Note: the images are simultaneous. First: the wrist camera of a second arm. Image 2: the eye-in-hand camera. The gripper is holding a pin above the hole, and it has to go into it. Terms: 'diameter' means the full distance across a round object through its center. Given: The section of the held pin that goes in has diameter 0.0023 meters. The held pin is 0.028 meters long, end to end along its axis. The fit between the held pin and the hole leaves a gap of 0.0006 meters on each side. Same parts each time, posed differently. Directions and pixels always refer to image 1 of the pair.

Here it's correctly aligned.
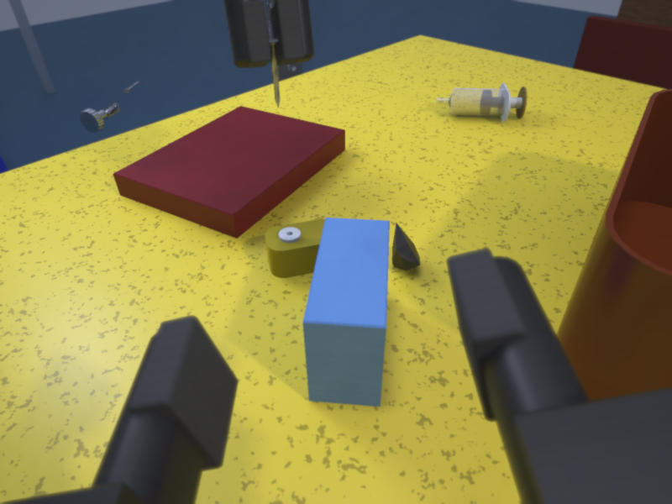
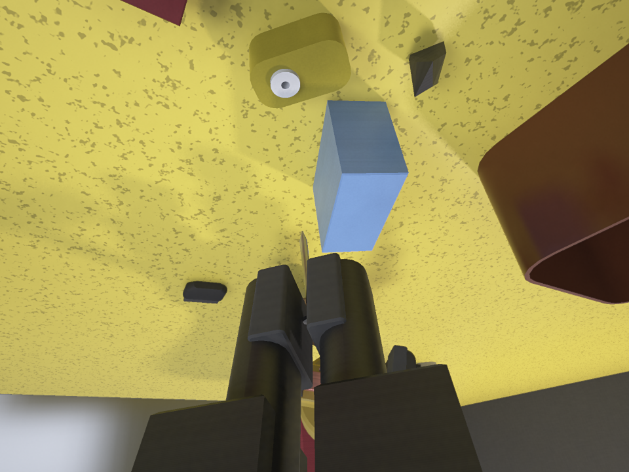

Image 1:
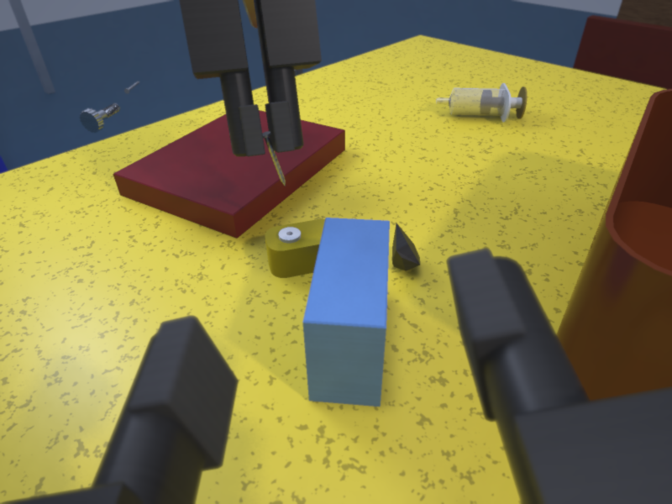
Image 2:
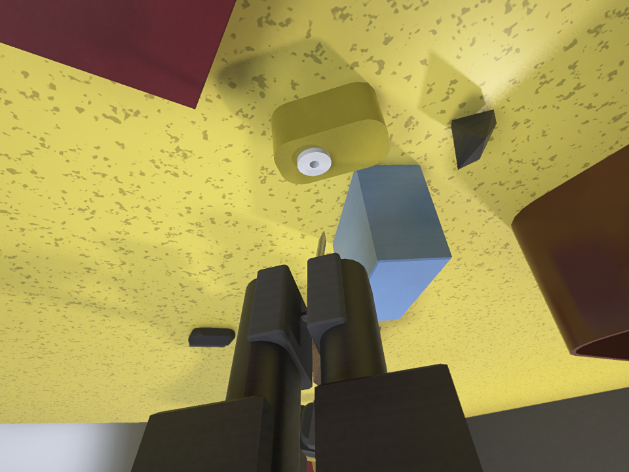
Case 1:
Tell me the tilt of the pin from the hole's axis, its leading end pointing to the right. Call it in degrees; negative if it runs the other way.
14
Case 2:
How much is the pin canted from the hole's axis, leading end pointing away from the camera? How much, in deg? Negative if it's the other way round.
-5
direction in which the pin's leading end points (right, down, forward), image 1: [0.26, 0.78, 0.57]

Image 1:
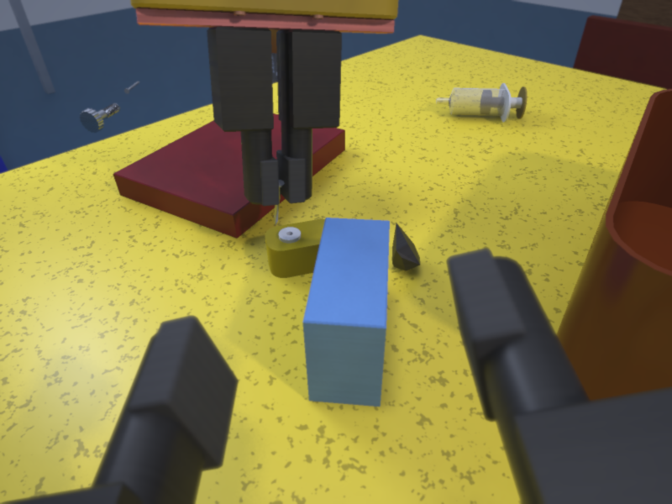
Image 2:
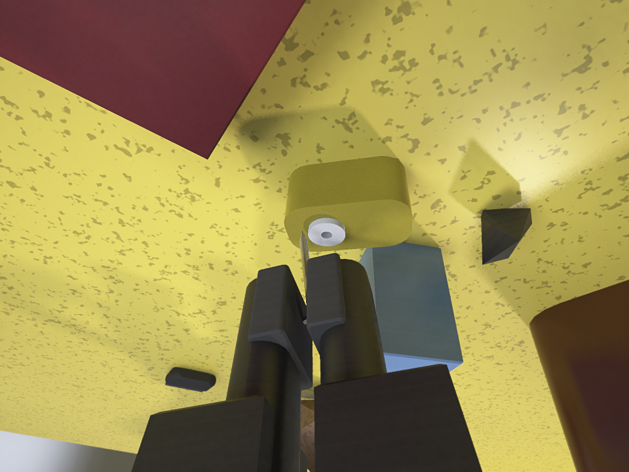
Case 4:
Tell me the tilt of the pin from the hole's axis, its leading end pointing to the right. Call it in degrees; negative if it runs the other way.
-9
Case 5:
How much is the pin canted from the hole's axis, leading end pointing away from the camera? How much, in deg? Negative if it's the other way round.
7
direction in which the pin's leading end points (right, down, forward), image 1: [-0.16, 0.71, 0.68]

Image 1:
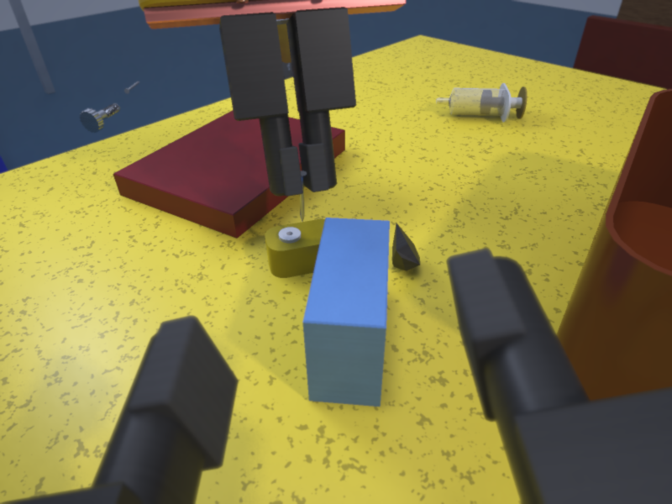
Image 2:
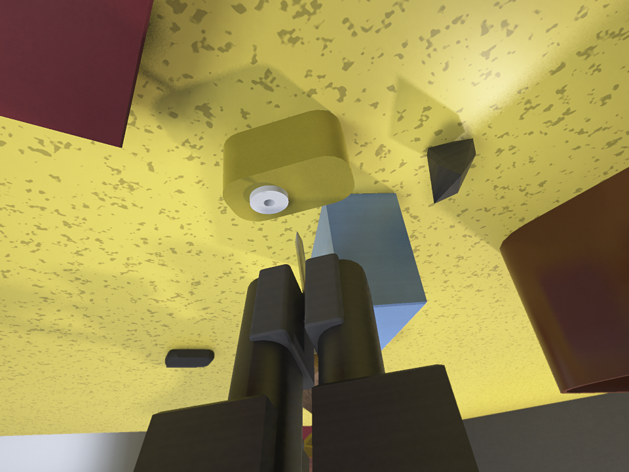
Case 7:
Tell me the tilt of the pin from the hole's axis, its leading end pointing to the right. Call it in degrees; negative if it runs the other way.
-2
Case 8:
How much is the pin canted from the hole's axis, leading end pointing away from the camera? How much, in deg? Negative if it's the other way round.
0
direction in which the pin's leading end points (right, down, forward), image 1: [-0.03, 0.79, 0.62]

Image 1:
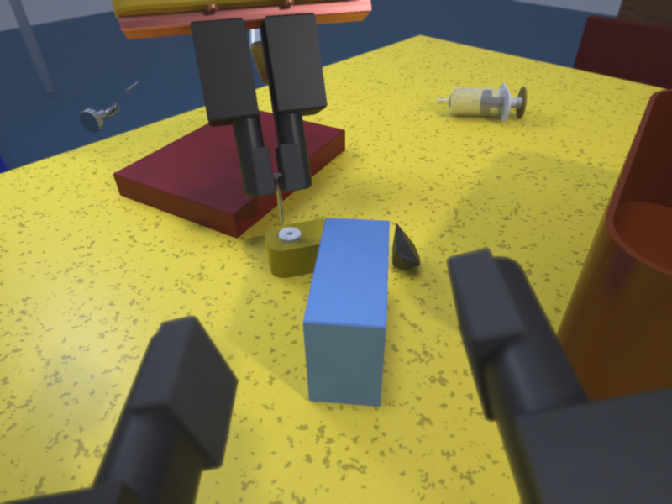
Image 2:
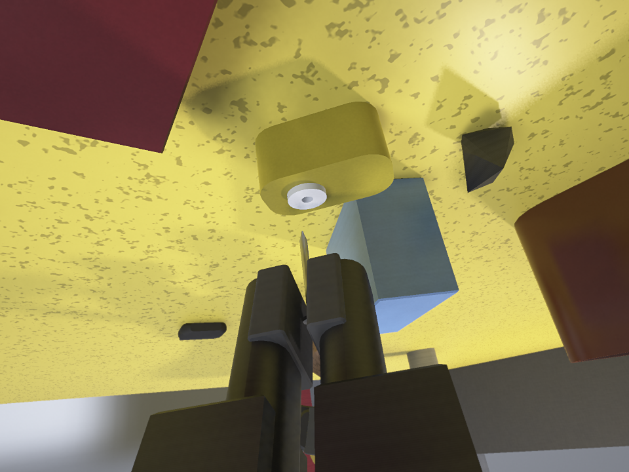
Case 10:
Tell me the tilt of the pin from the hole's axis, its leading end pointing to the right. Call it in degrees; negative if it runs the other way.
1
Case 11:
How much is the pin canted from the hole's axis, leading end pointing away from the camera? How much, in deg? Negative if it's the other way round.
-7
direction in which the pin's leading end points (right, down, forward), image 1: [0.04, 0.85, 0.53]
